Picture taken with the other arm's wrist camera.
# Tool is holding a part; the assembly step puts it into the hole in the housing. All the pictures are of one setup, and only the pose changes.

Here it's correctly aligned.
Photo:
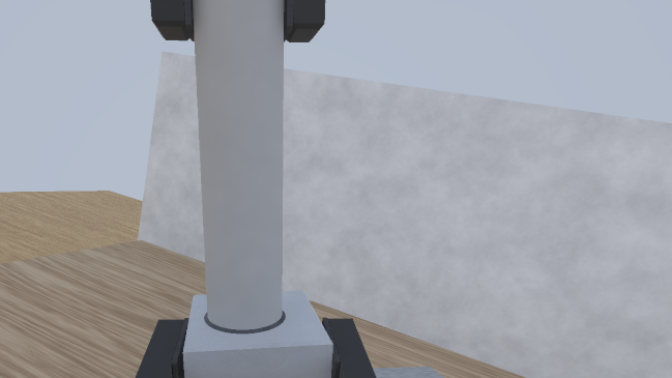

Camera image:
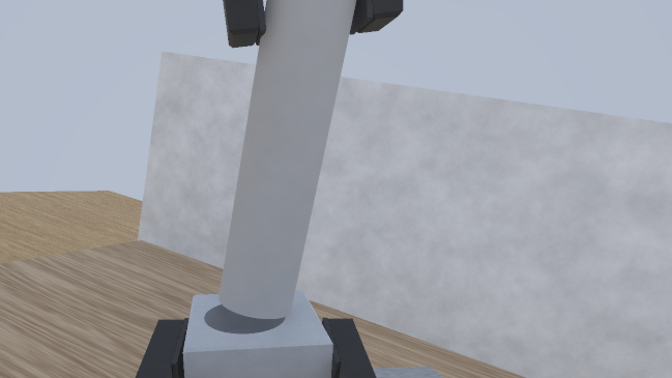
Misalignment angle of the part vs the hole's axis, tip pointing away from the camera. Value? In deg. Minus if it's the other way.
0

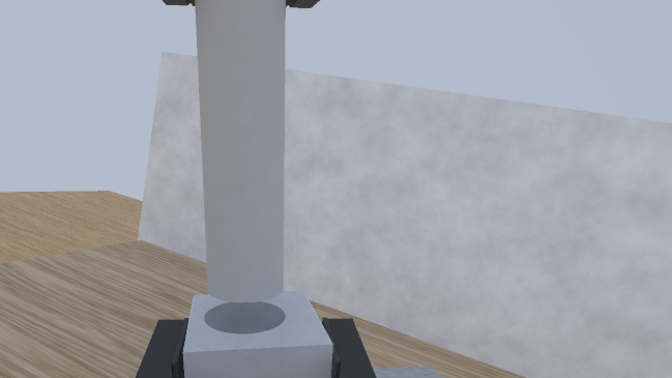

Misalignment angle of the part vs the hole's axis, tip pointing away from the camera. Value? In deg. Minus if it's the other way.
0

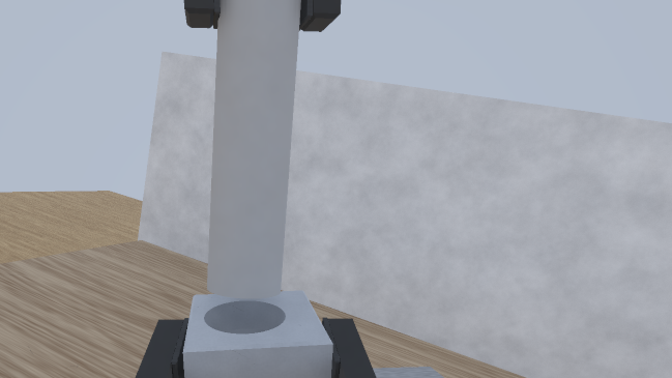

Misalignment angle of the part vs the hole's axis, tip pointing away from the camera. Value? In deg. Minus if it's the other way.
-7

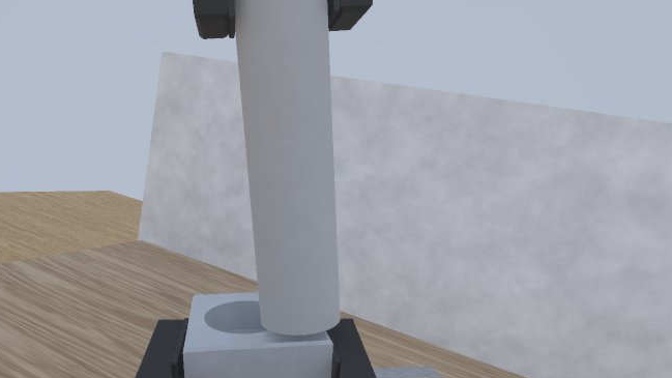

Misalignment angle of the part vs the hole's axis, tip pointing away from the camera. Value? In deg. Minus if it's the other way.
-2

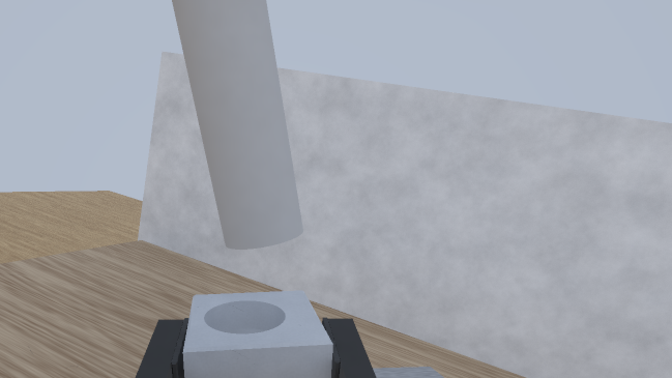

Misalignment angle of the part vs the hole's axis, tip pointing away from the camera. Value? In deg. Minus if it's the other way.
0

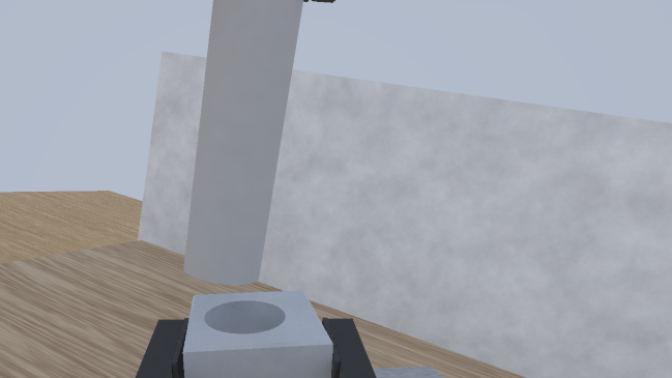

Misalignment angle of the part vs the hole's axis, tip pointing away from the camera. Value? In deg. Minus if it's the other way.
0

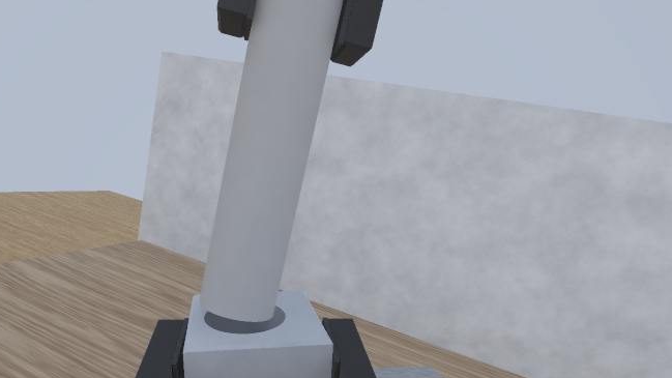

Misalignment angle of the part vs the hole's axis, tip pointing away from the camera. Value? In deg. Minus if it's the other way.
-5
